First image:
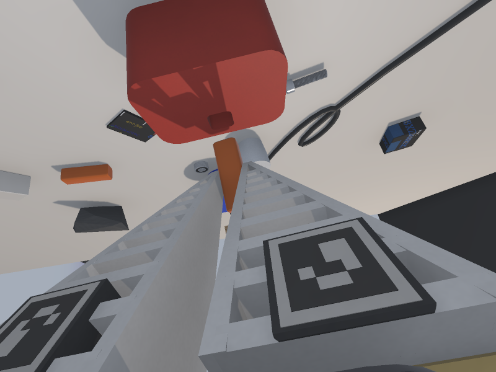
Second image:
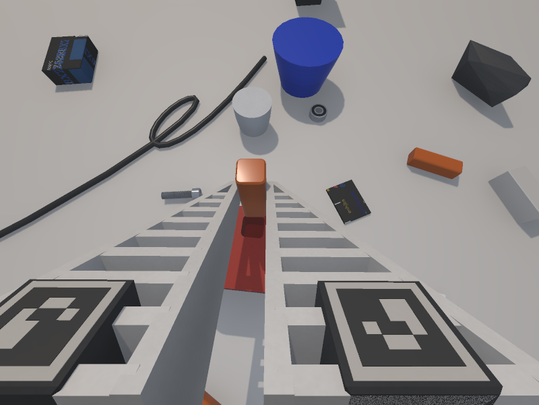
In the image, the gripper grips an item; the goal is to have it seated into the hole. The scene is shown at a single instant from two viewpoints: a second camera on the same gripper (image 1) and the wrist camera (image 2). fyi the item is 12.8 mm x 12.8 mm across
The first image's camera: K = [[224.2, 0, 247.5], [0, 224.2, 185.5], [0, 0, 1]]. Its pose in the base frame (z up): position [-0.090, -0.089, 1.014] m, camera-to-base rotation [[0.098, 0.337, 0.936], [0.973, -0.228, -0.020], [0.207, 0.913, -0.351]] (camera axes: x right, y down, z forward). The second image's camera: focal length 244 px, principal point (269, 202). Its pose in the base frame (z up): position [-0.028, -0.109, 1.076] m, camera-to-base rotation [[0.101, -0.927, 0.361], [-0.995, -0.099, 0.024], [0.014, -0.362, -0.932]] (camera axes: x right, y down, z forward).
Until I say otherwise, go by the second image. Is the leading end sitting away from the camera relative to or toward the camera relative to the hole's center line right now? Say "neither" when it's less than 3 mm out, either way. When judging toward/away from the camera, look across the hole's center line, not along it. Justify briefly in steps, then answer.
The second image: leading end at (255, 207), hole at (253, 226)
The first image: leading end at (225, 144), hole at (221, 120)
Let g be the gap along the axis, d the offset away from the second image's camera, and s the offset to the right in the second image
s ≈ 3.0 mm
In the second image it looks 10.6 mm out along the axis: 0.27 g + 0.96 d - 0.04 s = 10.6
In the first image it looks 12.9 mm out along the axis: 0.79 g + 0.57 d + 0.21 s = 12.9
Solving: g = 9.4 mm, d = 8.5 mm
Final answer: away
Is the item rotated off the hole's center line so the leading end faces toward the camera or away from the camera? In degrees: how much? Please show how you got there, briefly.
If it were straight, the item would be seen about 20° from end-on
It's seen about 24° from end-on
Its back end leans 24 - 20 = 4° away from the camera, so its leading end points toward the camera
Final answer: toward, 4°
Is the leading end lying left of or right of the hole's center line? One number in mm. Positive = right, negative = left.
3.0
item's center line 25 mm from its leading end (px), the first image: (235, 185)
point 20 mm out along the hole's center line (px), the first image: (227, 152)
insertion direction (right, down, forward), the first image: [-0.21, -0.91, 0.35]
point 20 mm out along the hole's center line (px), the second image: (251, 216)
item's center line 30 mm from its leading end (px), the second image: (252, 180)
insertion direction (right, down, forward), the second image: [-0.01, 0.36, 0.93]
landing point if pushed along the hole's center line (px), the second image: (256, 212)
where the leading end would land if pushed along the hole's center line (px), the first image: (223, 130)
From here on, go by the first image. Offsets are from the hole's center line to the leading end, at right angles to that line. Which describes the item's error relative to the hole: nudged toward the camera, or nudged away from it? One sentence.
It's nudged away from the camera.
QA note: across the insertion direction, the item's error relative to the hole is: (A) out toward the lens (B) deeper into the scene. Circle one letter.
B
